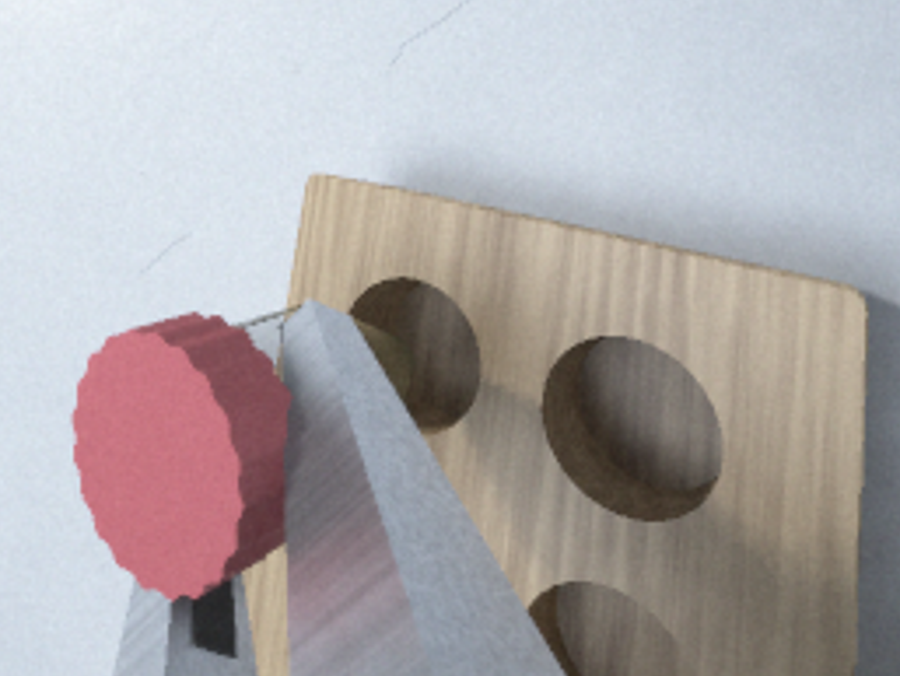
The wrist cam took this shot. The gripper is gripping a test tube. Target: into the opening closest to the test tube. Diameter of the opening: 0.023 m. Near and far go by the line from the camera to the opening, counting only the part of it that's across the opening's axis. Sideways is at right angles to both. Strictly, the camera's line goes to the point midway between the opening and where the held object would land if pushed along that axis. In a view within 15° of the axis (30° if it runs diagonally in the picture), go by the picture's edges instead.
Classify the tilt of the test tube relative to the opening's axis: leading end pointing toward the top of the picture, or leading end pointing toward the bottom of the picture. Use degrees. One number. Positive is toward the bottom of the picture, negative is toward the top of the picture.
-5.4

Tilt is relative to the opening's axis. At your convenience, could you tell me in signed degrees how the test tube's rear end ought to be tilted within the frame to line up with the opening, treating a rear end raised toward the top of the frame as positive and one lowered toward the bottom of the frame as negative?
+5.4°

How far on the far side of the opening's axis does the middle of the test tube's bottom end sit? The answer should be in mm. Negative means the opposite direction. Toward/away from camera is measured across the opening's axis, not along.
-1.1

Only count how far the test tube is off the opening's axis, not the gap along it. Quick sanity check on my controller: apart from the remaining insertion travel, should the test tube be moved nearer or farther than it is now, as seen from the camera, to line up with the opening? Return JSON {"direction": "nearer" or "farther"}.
{"direction": "farther"}

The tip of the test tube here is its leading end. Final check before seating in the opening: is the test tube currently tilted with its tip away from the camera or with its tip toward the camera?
It is tilted with its tip 12.7° toward the camera.
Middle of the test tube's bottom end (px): (399, 357)
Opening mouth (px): (408, 354)
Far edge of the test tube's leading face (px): (384, 360)
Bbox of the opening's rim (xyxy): [341, 277, 481, 436]
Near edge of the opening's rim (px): (477, 340)
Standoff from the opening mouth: 6.7 mm
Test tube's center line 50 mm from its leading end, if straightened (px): (235, 391)
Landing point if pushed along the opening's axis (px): (415, 354)
